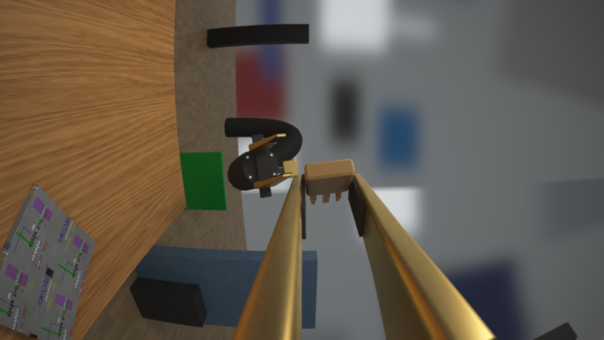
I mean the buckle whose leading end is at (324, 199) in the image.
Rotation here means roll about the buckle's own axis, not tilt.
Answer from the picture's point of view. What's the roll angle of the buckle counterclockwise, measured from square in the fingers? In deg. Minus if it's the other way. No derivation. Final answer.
+6
